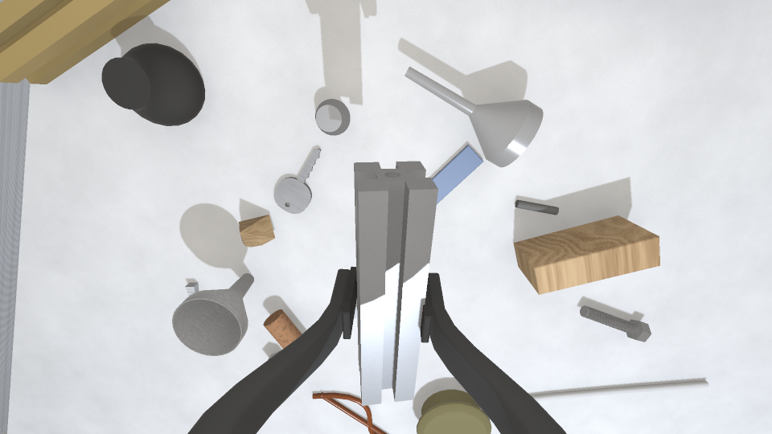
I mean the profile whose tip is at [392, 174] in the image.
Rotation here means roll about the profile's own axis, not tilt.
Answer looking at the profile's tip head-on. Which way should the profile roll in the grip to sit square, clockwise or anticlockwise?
clockwise
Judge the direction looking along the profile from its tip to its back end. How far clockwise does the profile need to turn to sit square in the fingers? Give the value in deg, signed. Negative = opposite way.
+10
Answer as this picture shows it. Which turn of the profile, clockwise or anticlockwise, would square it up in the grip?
clockwise
